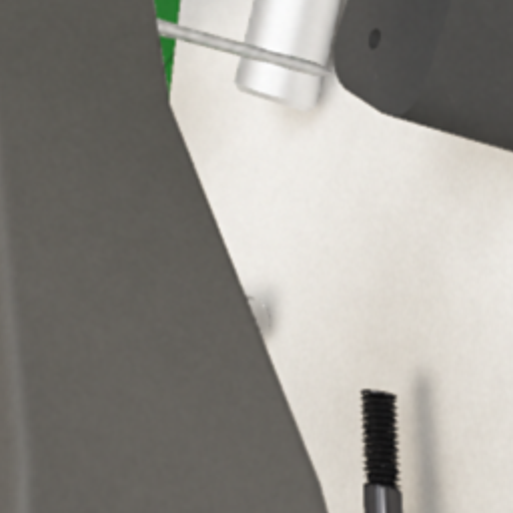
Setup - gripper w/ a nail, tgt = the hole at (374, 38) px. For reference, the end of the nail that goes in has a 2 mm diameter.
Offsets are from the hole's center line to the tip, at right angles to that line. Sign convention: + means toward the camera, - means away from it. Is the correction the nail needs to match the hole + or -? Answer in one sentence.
The correction is -.
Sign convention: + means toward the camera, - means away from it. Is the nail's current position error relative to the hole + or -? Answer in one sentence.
The error is +.
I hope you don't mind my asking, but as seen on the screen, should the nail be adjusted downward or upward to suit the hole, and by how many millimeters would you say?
Upward, 7 mm
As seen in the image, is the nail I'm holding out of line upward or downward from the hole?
downward
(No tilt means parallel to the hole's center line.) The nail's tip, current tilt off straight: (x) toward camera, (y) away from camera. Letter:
x
